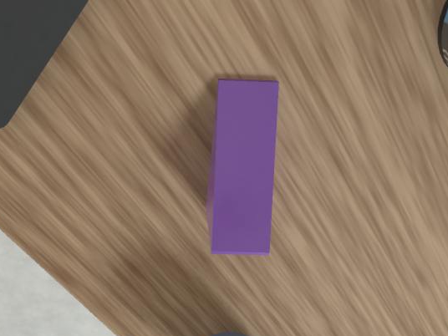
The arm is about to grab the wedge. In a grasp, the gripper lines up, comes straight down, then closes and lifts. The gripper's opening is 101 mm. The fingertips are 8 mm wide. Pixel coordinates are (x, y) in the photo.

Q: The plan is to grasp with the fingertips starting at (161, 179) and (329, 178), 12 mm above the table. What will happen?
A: It's held firmly, and lifts cleanly.
